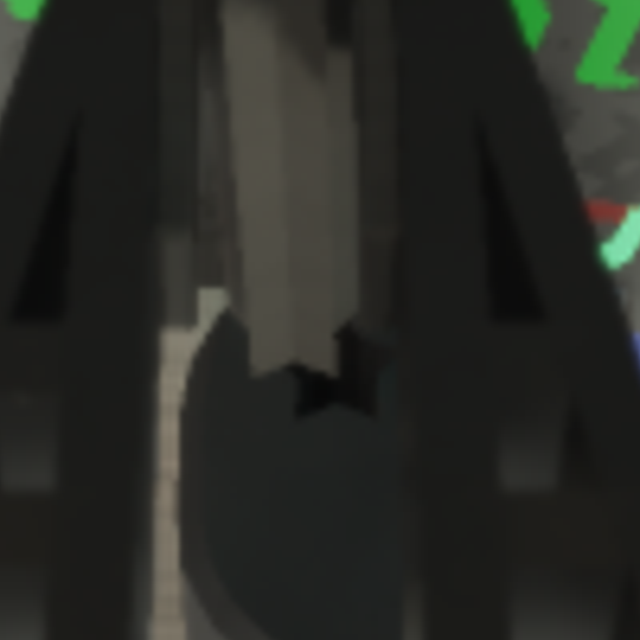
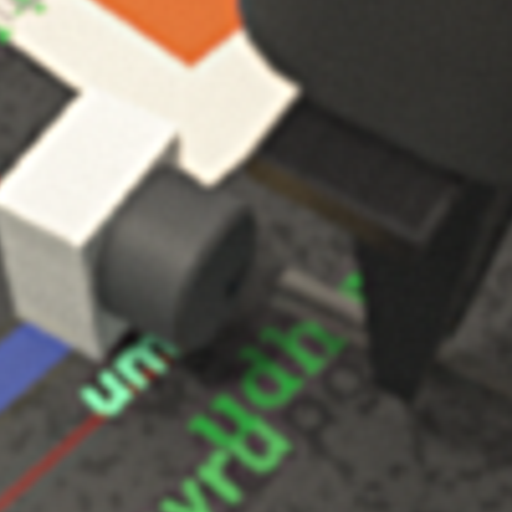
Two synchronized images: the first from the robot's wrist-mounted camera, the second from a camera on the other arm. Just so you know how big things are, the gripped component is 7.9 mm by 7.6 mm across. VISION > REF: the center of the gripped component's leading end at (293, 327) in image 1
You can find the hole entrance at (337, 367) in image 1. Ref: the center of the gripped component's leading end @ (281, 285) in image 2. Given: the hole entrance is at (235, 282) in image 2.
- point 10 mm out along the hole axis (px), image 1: (340, 288)
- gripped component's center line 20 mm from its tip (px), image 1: (283, 139)
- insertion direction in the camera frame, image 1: [0.00, 0.56, 0.83]
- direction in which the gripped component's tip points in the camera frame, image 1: [0.03, 0.57, 0.82]
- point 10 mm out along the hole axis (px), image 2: (277, 303)
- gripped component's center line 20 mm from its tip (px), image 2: (369, 328)
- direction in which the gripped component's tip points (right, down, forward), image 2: [-0.86, -0.41, 0.31]
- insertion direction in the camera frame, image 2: [-0.84, -0.43, 0.34]
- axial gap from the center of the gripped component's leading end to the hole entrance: 9 mm
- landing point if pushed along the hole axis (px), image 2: (242, 266)
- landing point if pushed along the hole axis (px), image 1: (292, 399)
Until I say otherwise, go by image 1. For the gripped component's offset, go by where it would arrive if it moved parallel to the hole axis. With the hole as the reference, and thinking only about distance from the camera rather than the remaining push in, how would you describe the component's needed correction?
Further from the camera
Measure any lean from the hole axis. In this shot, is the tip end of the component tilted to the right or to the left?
It's tilted to the right.
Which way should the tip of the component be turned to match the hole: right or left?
Left
